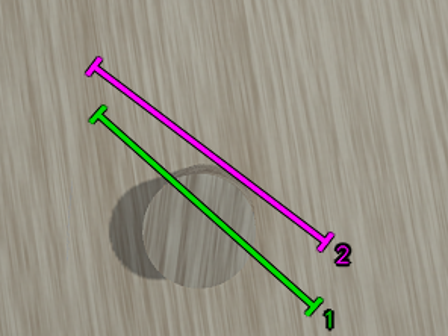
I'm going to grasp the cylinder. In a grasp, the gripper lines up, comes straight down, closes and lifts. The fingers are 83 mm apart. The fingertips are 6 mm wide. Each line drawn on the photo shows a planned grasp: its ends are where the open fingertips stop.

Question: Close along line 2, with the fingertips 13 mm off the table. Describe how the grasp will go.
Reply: A finger catches its edge, and pushes it aside.
